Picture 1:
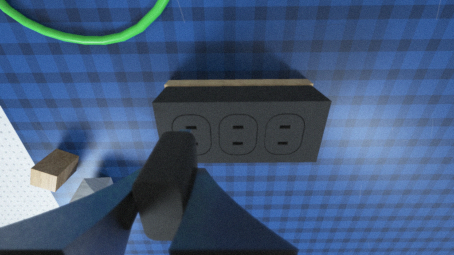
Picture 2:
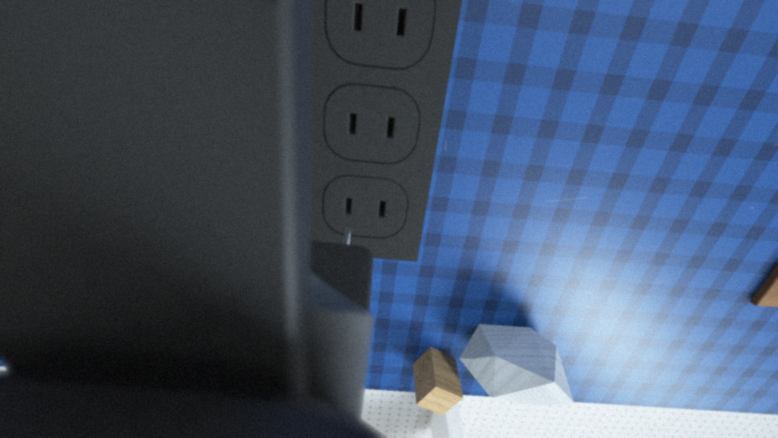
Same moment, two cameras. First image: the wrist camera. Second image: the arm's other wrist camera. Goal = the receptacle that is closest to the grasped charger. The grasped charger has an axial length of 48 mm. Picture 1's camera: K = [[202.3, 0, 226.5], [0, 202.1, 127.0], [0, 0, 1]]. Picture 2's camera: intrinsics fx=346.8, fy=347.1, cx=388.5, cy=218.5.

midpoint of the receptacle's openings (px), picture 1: (192, 136)
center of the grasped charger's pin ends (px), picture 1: (186, 140)
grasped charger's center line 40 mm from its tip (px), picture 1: (167, 196)
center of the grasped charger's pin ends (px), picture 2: (327, 233)
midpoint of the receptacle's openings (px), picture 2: (365, 208)
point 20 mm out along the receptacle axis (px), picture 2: (361, 236)
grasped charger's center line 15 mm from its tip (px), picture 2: (318, 261)
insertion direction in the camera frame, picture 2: [0.00, -0.48, 0.88]
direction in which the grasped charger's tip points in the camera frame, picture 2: [0.01, -0.48, 0.87]
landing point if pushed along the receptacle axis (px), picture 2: (336, 202)
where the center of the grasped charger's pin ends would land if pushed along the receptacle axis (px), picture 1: (192, 121)
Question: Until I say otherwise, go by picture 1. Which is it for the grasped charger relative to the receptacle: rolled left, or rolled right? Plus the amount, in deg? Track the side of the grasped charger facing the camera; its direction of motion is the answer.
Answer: right, 1°
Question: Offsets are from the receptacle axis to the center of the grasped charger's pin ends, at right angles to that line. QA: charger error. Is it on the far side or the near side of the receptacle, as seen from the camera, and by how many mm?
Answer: Near side, 10 mm
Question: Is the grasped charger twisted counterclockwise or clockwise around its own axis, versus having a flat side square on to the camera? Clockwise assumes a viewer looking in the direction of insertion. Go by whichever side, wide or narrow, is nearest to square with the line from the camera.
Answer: counterclockwise
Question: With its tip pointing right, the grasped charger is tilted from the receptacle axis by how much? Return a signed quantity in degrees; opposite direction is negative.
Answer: 1
